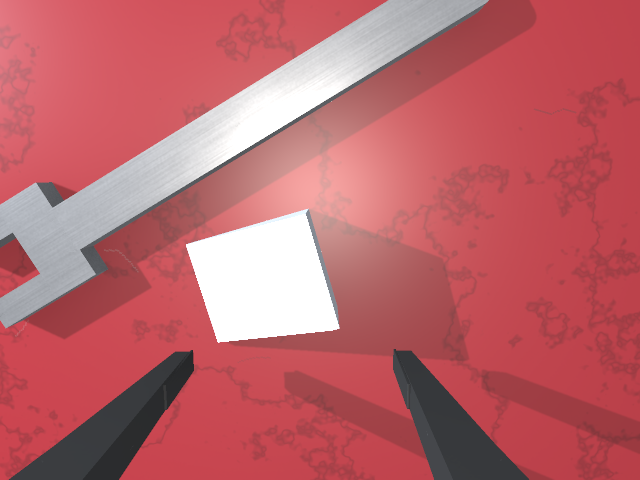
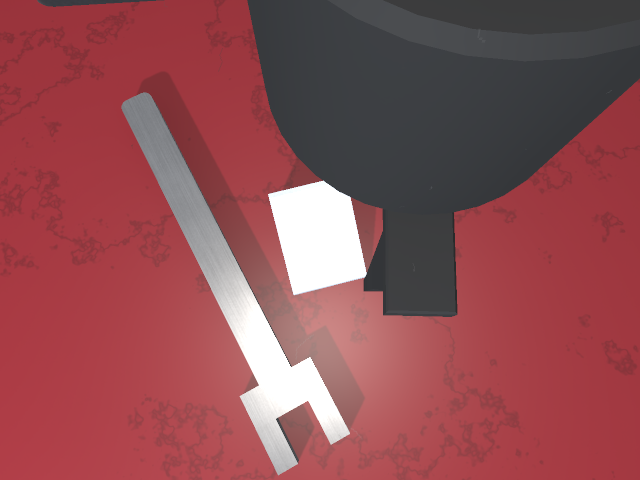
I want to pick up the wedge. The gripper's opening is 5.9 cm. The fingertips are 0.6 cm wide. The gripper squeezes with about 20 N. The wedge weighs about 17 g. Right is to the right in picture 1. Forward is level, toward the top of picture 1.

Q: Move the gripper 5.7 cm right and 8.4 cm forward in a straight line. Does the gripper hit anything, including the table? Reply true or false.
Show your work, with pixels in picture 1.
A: Path of the gripper's tip: (293, 359) to (499, 65)
Height above the table: 1.7 cm to 1.7 cm
After 3.9 cm, a finger hits the wedge at (264, 243).
Answer: true
